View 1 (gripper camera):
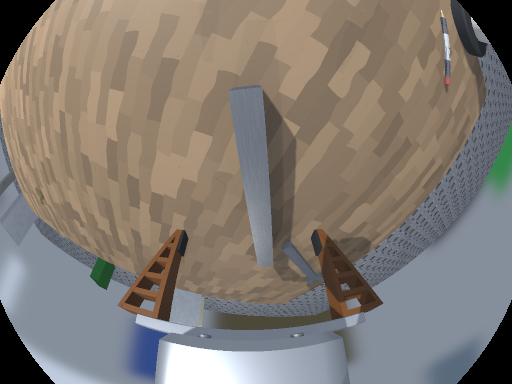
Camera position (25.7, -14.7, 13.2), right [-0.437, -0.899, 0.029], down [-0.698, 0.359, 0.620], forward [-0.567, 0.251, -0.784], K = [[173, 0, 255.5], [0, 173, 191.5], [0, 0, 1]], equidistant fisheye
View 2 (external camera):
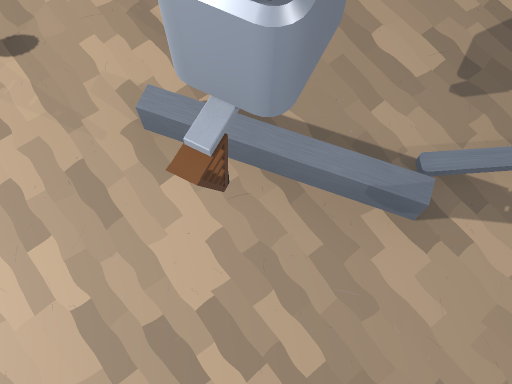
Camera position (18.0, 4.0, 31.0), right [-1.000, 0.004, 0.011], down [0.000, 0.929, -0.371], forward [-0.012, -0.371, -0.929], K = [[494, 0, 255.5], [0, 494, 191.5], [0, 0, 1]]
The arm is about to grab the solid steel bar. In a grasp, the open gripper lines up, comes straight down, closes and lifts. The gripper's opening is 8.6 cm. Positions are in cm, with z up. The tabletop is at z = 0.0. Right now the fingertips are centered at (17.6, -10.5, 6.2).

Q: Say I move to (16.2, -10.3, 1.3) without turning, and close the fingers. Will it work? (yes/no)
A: yes
